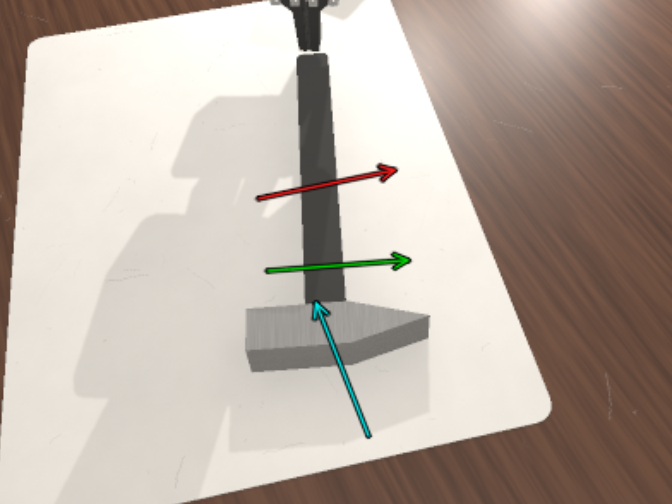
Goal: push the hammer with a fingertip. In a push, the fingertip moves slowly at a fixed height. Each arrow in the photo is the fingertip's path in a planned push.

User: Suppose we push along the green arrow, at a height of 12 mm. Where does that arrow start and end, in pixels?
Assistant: From (267, 270) to (407, 260)

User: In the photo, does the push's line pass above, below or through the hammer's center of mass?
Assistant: Above it

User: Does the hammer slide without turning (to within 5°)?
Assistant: No.
